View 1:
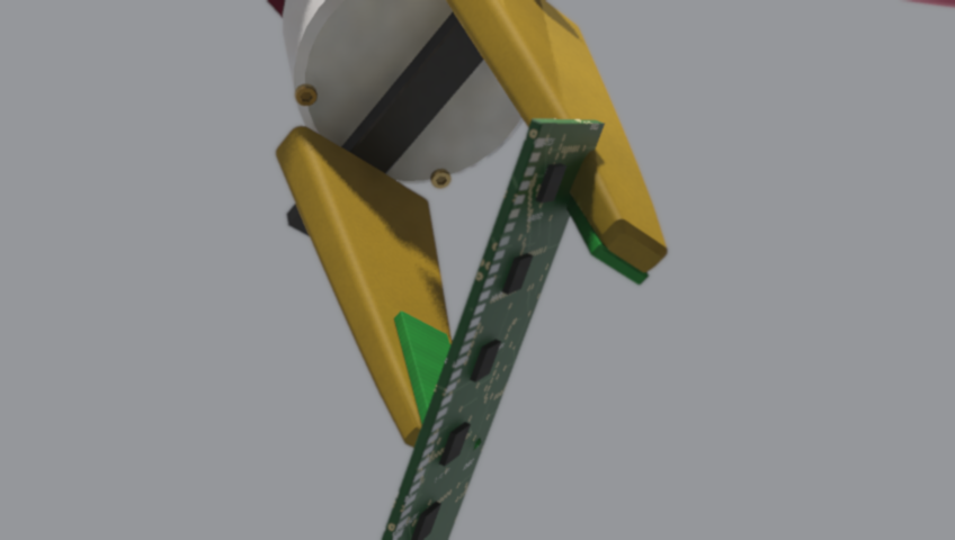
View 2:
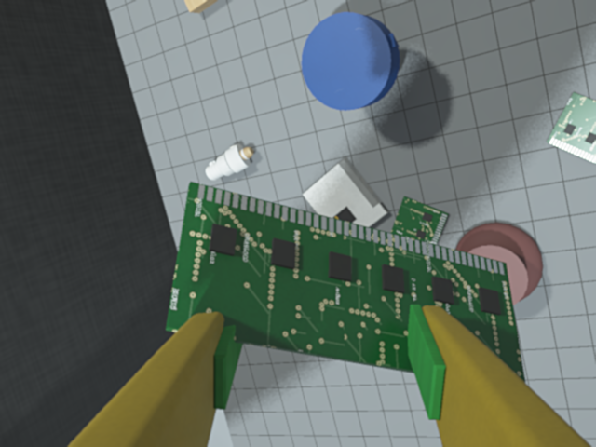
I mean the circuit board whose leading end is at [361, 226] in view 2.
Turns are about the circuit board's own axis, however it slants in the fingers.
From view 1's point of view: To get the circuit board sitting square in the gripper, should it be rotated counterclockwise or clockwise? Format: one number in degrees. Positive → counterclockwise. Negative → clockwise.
-23
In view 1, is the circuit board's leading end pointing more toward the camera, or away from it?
toward
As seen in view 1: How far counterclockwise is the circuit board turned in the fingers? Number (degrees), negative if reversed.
23
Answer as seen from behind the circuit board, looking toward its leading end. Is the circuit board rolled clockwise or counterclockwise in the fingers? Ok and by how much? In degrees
clockwise, 23°
